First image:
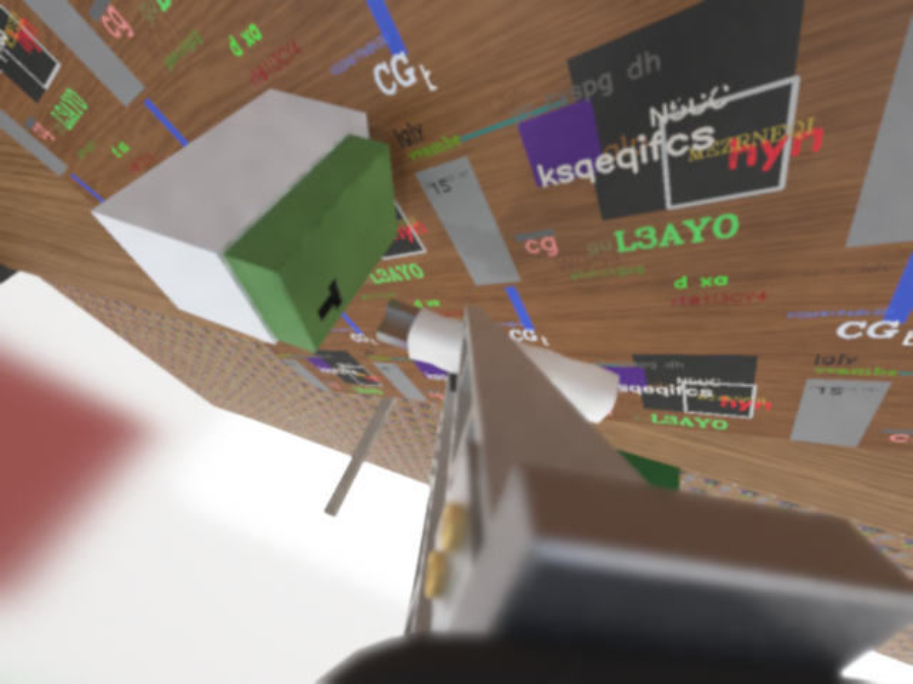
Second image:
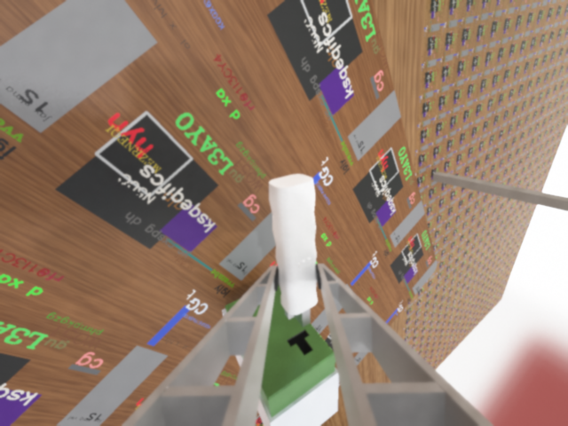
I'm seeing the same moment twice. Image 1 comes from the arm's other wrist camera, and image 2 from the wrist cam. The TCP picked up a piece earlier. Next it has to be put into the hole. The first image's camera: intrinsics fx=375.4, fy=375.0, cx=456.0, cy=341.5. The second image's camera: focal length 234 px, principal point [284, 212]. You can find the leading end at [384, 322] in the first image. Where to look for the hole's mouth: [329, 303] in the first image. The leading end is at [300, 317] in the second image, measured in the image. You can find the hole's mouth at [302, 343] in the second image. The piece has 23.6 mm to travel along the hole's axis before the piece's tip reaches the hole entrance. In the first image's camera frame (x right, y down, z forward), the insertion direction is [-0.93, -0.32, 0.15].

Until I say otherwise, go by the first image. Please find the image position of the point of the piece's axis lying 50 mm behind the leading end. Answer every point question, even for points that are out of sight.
[510, 365]
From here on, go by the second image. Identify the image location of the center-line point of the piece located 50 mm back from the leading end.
[295, 247]
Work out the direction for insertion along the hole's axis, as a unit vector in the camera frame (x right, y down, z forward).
[0.08, 0.90, 0.44]
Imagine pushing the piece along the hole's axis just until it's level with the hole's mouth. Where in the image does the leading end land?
[302, 343]
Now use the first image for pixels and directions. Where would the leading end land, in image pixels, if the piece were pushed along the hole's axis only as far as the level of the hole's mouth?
[329, 303]
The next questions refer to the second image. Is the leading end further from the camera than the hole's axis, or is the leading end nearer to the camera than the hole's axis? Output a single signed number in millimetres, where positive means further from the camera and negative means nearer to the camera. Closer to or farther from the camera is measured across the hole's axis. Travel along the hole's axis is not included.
0
